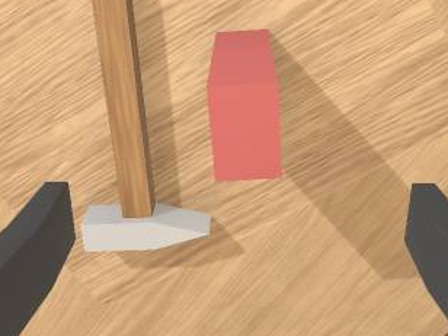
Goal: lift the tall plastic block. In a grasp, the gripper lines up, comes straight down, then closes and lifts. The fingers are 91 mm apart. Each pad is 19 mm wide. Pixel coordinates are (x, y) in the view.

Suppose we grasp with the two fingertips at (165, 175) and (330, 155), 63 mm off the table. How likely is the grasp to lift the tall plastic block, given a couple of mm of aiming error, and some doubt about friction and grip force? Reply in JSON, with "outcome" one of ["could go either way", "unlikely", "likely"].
{"outcome": "unlikely"}
